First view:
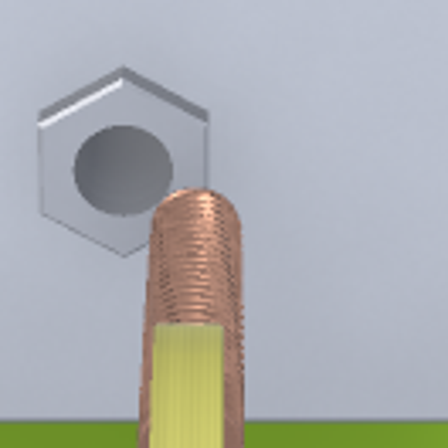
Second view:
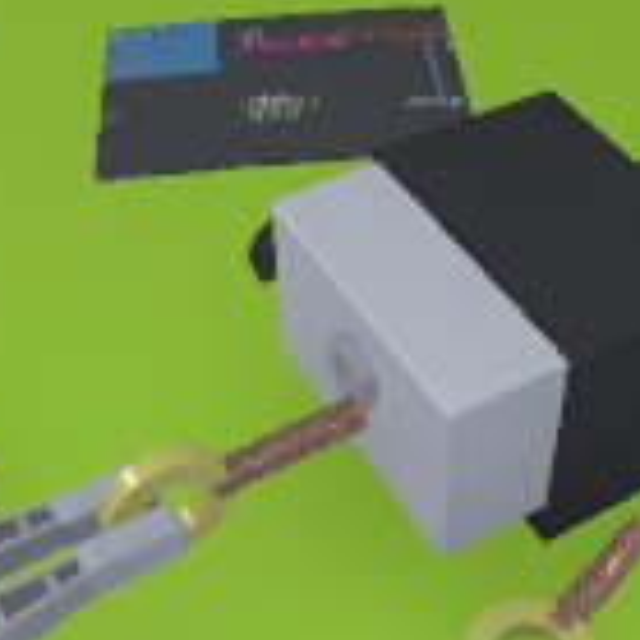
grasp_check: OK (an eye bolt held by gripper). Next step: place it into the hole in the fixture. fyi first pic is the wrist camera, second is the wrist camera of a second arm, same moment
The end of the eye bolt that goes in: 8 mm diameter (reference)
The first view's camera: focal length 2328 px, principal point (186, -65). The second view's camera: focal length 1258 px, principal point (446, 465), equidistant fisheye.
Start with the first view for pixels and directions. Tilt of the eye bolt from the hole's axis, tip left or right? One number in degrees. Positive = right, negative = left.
1
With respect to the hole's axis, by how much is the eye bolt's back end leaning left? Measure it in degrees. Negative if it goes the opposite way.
1
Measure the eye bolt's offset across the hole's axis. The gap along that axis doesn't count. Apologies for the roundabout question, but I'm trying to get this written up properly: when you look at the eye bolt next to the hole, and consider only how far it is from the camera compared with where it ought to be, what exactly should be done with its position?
Move it closer to the camera
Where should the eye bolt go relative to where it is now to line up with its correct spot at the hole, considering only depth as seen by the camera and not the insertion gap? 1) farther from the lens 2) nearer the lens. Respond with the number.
2
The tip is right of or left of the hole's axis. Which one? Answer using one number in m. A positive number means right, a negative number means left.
0.0063
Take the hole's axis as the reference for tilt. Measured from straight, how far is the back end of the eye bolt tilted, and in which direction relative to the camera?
3°, away from the camera
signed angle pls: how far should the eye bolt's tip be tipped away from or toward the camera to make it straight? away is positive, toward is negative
+3°
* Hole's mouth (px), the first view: (123, 171)
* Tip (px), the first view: (196, 226)
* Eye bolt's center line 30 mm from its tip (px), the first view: (191, 421)
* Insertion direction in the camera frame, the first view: [0.00, -0.32, 0.95]
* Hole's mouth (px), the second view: (344, 374)
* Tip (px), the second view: (359, 411)
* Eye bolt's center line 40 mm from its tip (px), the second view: (178, 498)
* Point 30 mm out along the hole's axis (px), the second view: (209, 434)
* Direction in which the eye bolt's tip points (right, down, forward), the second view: [0.85, -0.43, 0.31]
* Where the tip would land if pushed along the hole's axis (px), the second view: (360, 411)
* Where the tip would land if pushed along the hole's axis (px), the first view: (195, 224)
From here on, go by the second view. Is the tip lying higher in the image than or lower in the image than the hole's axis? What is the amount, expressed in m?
Lower, 0.0080 m
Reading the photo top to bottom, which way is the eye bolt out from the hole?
Toward the bottom
